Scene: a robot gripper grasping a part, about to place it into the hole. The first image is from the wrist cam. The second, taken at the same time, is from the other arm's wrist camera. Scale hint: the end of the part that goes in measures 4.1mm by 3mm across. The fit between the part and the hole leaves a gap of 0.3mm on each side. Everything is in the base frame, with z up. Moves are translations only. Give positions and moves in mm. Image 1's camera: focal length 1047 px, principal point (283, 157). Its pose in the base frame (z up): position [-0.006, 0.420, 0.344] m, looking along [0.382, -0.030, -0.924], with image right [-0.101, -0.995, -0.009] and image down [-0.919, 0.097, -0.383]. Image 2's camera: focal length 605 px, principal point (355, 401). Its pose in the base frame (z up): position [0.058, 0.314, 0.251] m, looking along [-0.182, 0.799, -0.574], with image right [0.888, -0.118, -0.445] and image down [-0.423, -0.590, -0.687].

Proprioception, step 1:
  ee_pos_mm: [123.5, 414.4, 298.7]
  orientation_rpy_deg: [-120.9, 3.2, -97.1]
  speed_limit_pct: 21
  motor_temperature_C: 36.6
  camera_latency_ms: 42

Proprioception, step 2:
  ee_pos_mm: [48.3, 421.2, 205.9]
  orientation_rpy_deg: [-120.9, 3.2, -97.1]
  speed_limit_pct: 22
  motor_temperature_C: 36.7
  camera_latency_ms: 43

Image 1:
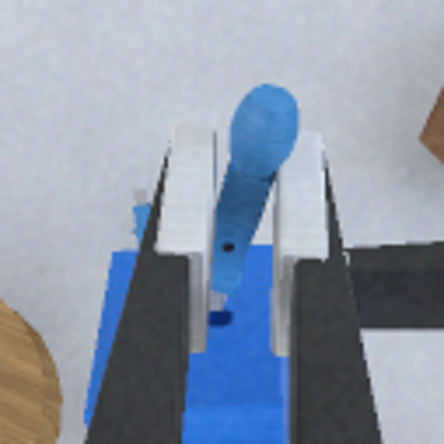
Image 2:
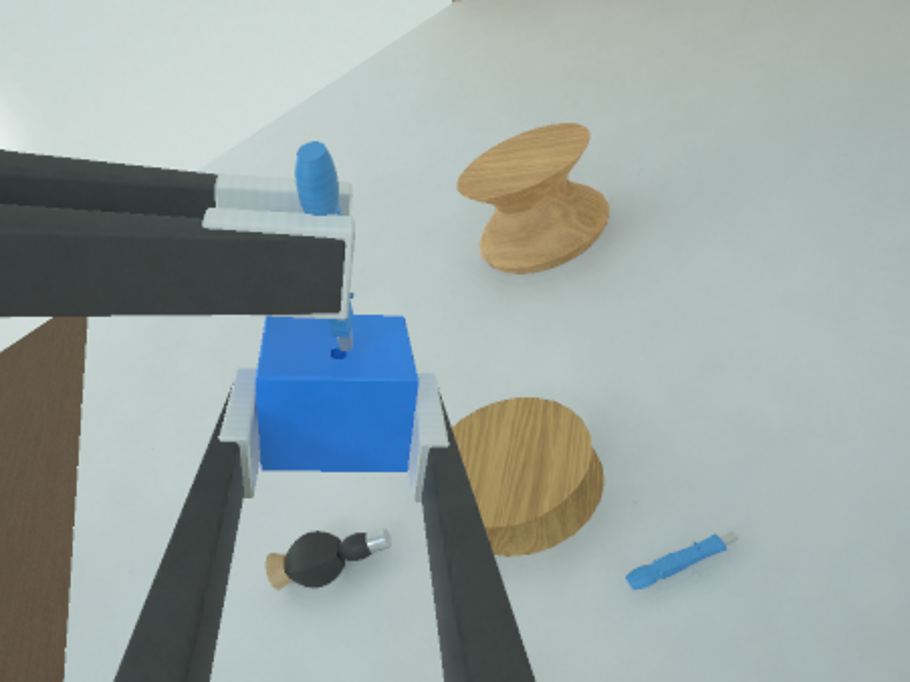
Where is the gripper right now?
[48.3, 421.2, 205.9]
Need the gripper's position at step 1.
[123.5, 414.4, 298.7]
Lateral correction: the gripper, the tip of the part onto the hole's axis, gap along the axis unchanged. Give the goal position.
[46.7, 420.3, 206.8]
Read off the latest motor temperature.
36.7 C
